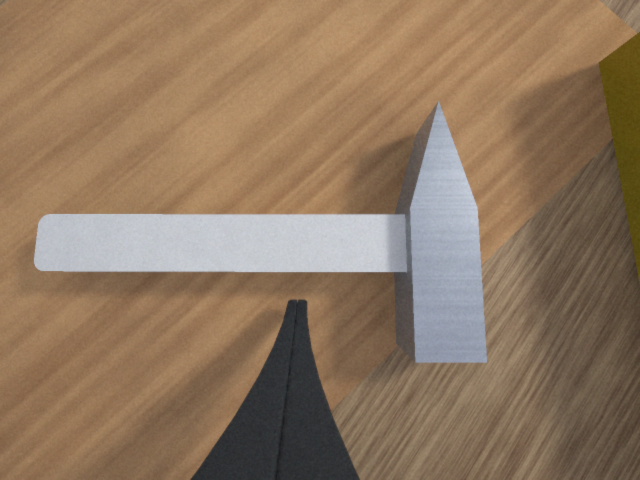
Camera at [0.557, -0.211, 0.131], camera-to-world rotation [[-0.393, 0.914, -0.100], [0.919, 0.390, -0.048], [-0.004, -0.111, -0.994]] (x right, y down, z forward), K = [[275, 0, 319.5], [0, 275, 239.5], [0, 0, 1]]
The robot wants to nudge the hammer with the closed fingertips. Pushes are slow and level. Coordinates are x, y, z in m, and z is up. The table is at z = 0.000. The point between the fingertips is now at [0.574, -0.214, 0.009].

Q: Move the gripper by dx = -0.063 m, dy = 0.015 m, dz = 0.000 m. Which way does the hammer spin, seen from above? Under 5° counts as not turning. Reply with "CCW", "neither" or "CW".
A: CW
